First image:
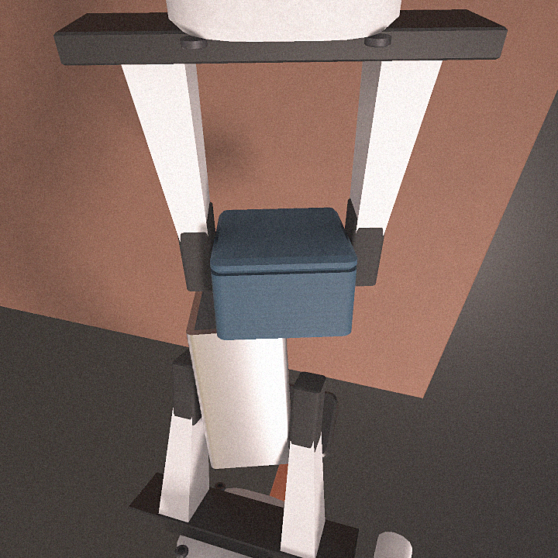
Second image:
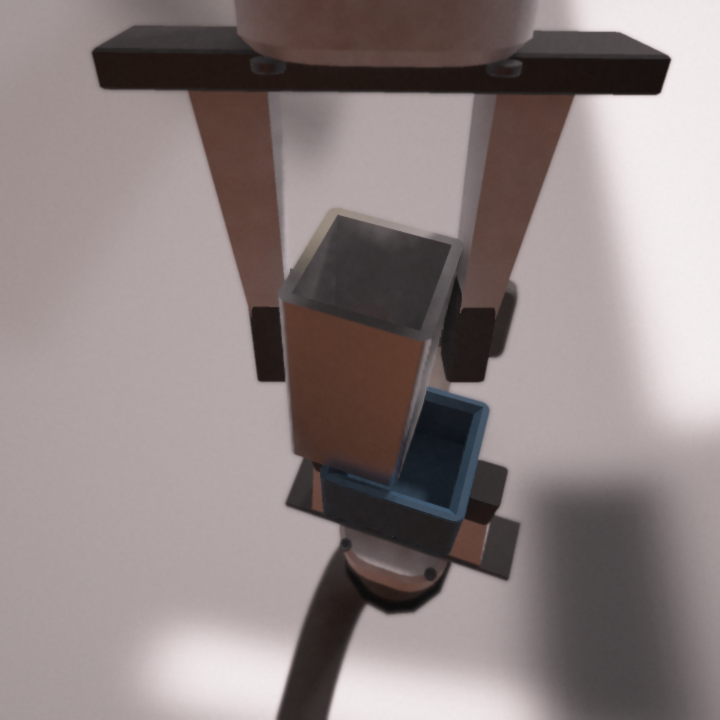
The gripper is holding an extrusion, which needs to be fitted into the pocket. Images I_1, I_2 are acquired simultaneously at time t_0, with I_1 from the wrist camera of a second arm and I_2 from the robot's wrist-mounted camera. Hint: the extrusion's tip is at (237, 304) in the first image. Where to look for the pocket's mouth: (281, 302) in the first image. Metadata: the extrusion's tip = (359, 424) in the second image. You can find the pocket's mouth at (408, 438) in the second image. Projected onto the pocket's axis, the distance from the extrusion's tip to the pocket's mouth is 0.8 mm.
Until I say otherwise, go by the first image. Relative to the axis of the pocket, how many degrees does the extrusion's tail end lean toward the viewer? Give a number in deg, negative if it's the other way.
0.0
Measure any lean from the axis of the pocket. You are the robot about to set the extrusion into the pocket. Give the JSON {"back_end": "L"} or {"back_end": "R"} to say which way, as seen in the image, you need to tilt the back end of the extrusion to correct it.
{"back_end": "L"}
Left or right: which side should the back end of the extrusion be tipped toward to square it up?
Left
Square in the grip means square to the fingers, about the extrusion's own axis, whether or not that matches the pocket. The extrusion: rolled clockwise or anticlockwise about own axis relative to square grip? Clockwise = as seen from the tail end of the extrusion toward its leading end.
clockwise
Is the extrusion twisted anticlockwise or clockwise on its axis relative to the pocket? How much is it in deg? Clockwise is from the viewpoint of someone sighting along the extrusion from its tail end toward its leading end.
anticlockwise, 0.2°
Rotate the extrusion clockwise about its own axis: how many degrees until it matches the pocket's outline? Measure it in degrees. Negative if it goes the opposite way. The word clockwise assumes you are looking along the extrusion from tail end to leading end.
0.2
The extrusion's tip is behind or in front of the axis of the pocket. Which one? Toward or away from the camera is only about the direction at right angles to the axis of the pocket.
behind
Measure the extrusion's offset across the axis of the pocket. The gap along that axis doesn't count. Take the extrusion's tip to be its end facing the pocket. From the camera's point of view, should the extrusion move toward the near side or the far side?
Toward the near side.
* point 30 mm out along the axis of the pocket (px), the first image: (282, 374)
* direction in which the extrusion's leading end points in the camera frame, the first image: [-0.05, -0.87, -0.49]
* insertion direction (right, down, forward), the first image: [-0.01, -0.87, -0.49]
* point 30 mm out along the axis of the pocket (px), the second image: (419, 373)
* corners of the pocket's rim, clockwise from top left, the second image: (372, 381), (475, 410), (450, 506), (336, 469)
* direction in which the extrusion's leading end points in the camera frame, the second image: [-0.06, 0.61, 0.79]
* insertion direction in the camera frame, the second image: [-0.02, 0.62, 0.78]
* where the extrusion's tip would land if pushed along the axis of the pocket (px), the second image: (359, 426)
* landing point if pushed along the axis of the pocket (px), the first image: (237, 302)
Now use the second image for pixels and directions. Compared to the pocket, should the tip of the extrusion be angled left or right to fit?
Right.
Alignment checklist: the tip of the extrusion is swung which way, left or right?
left
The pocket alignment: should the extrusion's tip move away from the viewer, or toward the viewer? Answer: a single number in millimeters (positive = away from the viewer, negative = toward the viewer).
-2.5
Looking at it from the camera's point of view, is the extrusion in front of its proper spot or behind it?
behind
